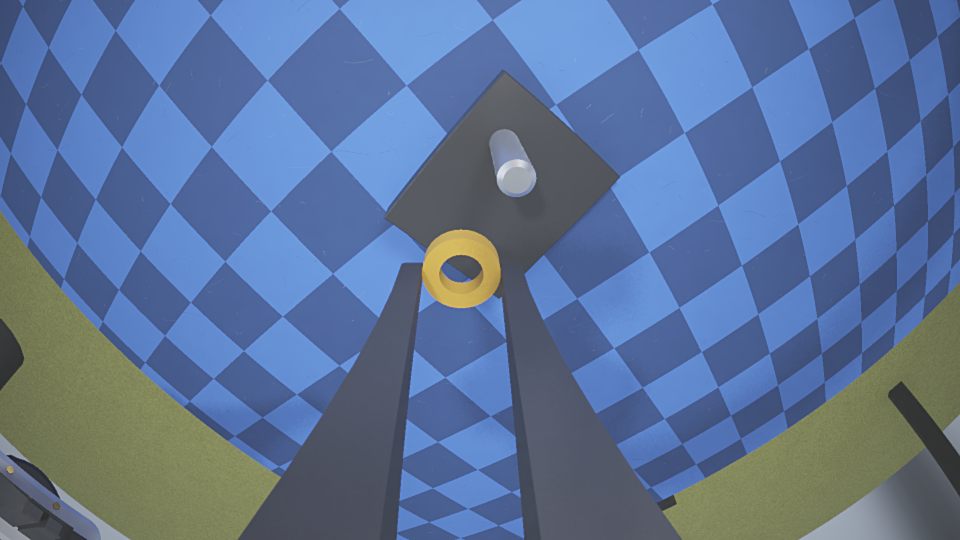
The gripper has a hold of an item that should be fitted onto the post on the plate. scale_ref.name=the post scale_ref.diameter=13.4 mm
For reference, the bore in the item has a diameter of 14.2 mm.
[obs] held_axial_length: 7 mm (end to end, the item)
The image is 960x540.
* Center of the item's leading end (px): (461, 264)
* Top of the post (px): (517, 180)
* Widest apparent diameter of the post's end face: 28 px
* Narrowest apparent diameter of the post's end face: 27 px
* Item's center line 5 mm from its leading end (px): (461, 271)
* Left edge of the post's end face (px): (503, 181)
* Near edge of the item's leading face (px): (456, 229)
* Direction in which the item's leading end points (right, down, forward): [-0.03, -0.46, 0.89]
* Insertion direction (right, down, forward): [-0.03, -0.50, 0.87]
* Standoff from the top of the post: 11 mm
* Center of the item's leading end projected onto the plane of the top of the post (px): (461, 249)
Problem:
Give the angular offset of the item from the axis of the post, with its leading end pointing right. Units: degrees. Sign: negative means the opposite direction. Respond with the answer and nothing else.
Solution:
-1
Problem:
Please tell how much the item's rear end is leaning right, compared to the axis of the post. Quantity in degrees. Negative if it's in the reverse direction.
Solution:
1
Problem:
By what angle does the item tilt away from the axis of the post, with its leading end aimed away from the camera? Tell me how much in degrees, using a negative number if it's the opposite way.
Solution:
2
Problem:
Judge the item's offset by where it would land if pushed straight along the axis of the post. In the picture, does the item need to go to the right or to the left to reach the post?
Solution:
It needs to go to the right.
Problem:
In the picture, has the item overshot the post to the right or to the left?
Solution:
It has overshot to the left.
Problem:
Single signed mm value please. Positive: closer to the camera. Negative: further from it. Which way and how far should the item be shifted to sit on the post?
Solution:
23
